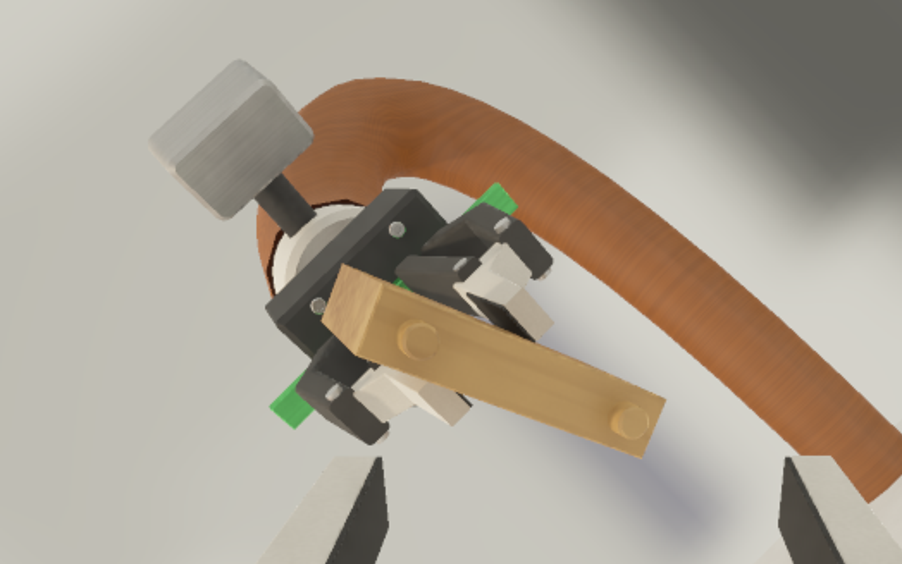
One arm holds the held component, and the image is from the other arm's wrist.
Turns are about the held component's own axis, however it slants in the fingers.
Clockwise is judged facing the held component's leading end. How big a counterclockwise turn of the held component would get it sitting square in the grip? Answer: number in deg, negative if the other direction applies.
-24

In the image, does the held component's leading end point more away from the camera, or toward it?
Toward

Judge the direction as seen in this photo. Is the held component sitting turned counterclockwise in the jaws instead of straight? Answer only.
Yes

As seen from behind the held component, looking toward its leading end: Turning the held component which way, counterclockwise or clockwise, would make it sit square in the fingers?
Counterclockwise
